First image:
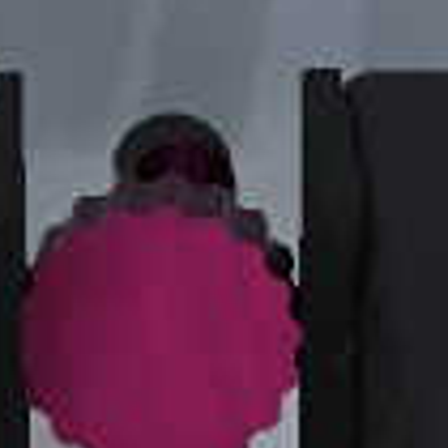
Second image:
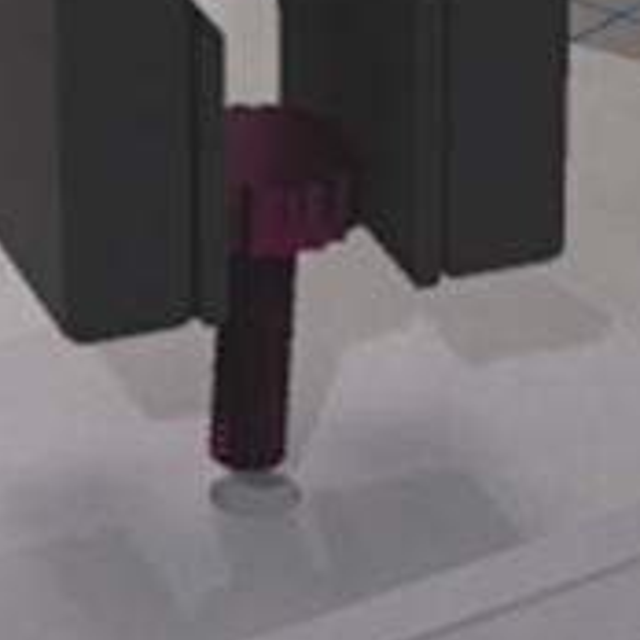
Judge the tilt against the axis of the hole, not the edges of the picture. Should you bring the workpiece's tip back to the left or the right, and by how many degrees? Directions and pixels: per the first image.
The left, 4°
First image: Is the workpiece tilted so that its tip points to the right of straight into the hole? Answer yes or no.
yes
